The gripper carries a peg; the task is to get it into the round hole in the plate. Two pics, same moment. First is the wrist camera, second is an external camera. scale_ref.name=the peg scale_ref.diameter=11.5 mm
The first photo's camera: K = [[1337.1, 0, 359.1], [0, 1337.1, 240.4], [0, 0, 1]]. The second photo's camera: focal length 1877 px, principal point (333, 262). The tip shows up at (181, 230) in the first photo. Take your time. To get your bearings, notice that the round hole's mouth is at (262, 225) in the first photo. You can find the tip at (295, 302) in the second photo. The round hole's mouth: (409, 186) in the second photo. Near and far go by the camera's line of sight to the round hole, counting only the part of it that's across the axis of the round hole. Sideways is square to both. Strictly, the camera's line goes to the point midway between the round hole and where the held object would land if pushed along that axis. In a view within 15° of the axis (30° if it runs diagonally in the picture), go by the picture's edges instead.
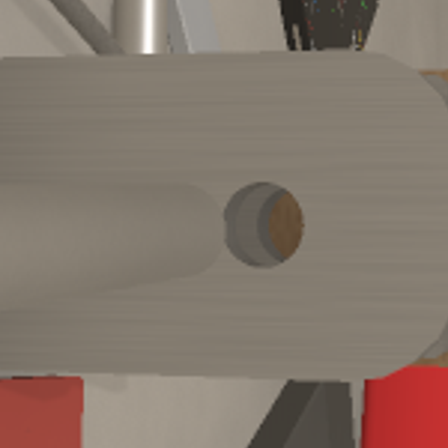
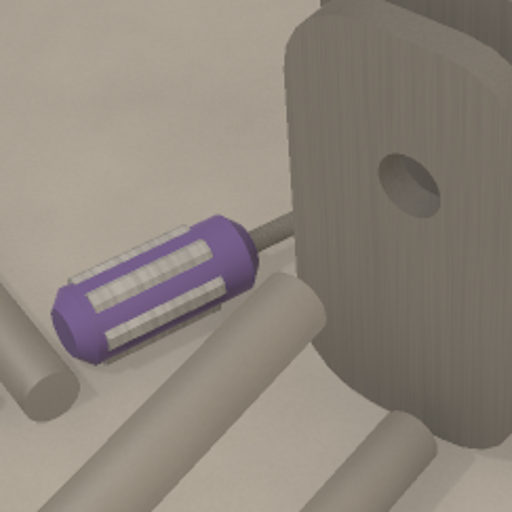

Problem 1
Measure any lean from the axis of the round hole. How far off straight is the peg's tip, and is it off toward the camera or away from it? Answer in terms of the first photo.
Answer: 2°, toward the camera
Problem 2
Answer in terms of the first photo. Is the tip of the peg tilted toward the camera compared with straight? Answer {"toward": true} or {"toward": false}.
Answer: {"toward": true}
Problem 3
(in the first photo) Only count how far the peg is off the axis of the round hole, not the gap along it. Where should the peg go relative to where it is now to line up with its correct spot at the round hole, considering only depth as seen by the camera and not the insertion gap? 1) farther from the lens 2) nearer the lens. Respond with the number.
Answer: 2
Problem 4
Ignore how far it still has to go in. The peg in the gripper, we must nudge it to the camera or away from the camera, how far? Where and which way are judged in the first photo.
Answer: To the camera, 0.9 mm.
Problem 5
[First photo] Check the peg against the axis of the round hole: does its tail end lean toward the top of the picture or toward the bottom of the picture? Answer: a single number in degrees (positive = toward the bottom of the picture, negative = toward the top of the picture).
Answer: 2
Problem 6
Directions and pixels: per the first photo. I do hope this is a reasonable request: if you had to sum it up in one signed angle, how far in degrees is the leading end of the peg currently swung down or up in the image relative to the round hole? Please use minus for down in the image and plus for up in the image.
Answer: +2°
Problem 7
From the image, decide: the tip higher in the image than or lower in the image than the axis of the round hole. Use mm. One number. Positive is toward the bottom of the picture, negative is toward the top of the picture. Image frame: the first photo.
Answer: 0.8
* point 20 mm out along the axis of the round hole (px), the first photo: (218, 224)
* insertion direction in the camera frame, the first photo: [0.22, -0.01, 0.98]
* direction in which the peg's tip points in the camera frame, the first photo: [0.25, -0.04, 0.97]
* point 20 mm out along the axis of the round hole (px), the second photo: (335, 254)
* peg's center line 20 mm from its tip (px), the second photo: (216, 384)
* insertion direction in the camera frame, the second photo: [0.60, -0.56, 0.57]
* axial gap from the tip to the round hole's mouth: 31.3 mm
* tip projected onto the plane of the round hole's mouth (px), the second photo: (413, 192)
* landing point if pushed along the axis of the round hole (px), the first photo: (256, 230)
